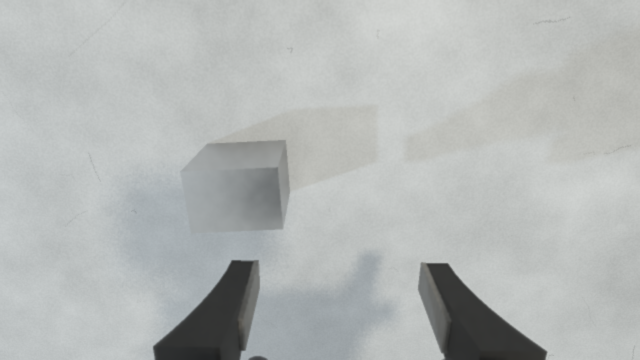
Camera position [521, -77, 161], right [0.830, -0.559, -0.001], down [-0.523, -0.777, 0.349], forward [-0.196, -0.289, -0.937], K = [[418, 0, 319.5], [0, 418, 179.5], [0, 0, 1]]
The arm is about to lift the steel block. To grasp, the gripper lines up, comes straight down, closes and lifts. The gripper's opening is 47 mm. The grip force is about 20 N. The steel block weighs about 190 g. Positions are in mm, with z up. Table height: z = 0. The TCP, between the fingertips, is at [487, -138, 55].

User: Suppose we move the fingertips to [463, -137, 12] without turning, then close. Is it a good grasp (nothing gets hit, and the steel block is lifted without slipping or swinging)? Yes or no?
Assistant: No

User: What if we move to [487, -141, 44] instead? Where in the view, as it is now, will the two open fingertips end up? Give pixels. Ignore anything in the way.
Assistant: [270, 260] and [415, 262]

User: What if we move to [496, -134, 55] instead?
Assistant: [276, 250] and [439, 252]
